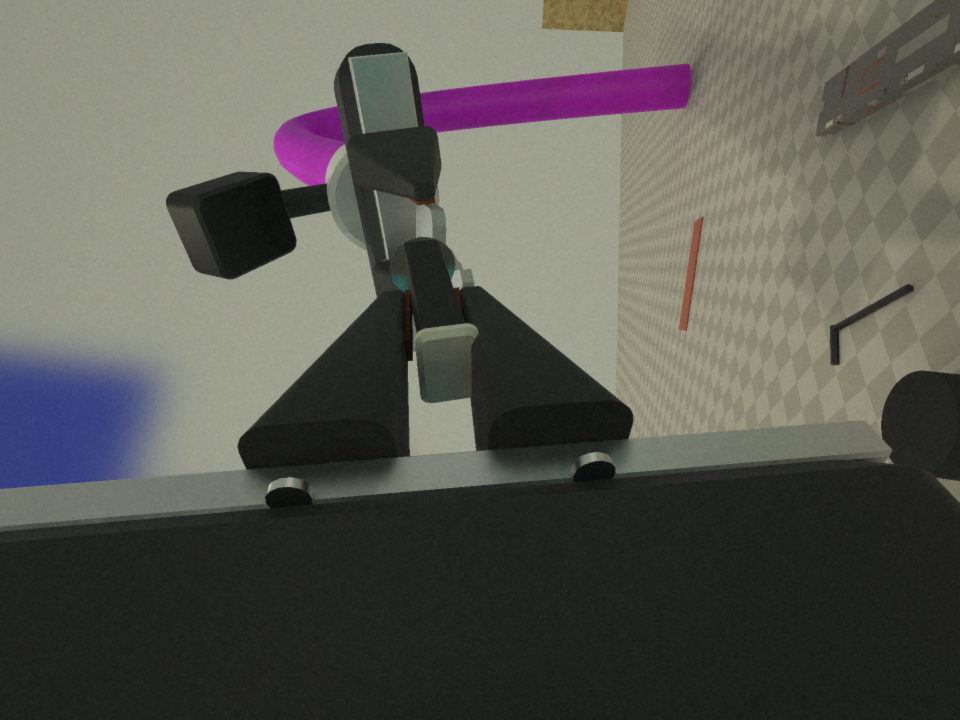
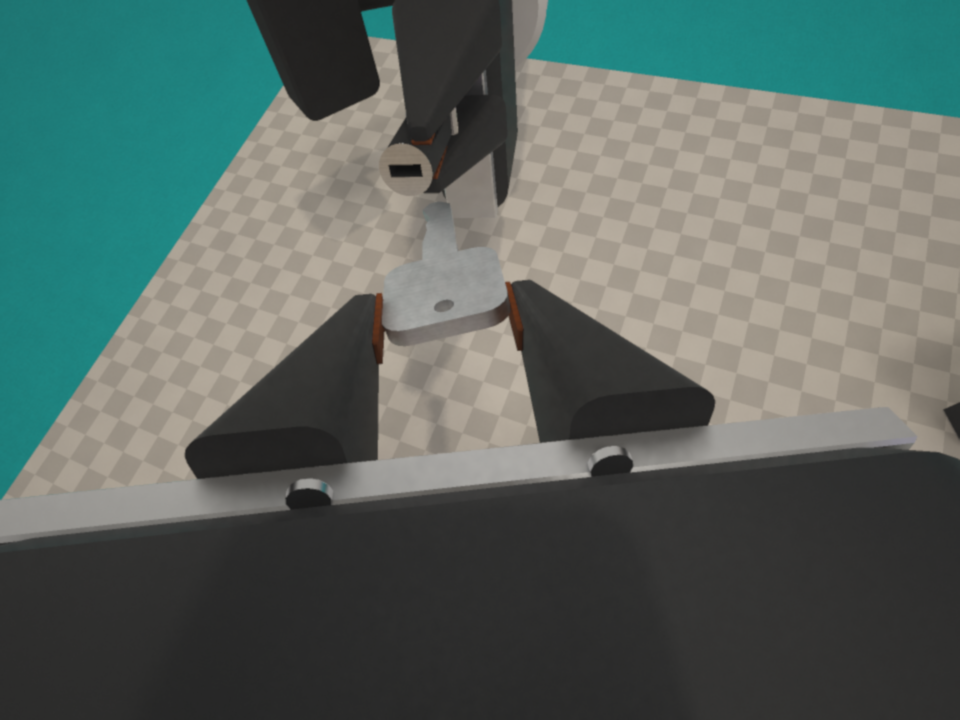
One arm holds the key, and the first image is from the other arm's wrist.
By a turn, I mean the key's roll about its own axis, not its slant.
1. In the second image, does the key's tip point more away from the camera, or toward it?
Away

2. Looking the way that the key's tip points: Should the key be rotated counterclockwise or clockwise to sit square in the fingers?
Clockwise

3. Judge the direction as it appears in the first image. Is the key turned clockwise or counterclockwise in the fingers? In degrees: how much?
Clockwise, 9 deg

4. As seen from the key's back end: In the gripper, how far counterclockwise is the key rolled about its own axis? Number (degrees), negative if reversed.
+9
